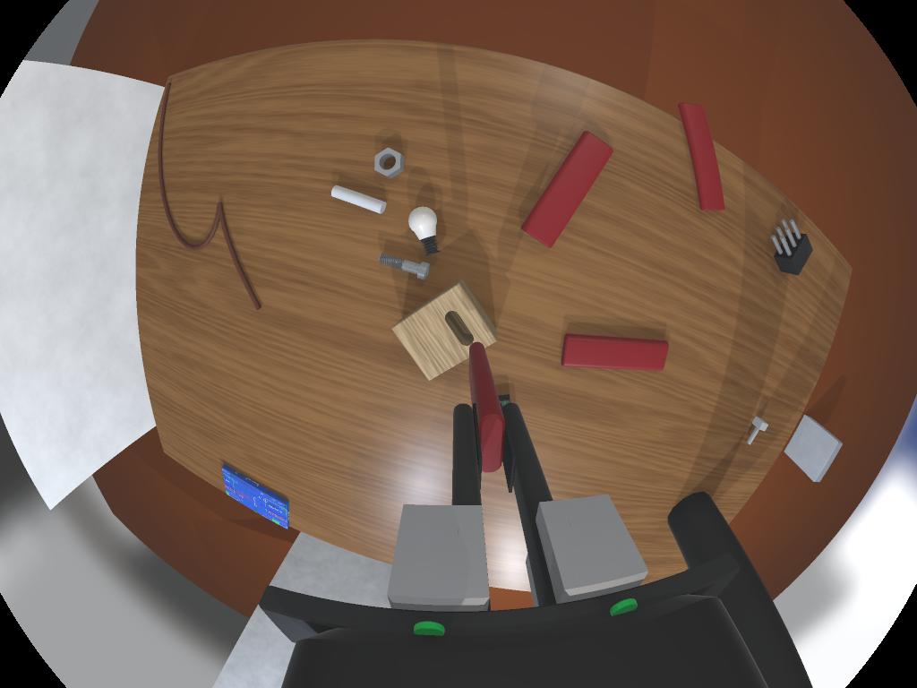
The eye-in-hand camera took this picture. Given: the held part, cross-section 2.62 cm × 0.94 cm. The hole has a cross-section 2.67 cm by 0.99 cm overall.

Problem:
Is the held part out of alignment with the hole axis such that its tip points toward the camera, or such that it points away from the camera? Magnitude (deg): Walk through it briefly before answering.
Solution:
Tip at (476, 361)
50 mm back along its center line: (482, 397)
If it were straight, that would be at (471, 400)
The difference has a component of 4.7 px toward the camera
At about 1.87 px/mm, that's 4.7 / 1.87 = 2.5 mm
Its rear end leans asin(2.5 / 50) = 3° that way, so its tip points away from the camera
Answer: Away, 3°
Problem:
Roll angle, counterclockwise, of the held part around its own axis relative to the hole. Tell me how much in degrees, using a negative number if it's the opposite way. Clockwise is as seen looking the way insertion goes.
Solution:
-34
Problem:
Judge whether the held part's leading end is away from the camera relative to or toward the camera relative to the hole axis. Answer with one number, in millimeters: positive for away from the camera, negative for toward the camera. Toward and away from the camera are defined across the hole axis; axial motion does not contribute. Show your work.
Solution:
Tip at (476, 361), hole at (459, 328)
Gap along the axis ≈ 20.1 mm
Pushed straight in, it lands at (477, 350)
Its miss has a component of 17.8 px away from the camera
Scale that way ≈ 1.43 px/mm
Offset = 17.8 / 1.43 = 12.4 mm
Answer: 12.4
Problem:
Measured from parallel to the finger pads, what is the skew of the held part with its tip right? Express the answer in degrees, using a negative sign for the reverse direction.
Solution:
0
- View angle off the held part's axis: 20°
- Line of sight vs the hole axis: 17°
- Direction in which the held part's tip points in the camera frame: [0.00, -0.29, 0.96]
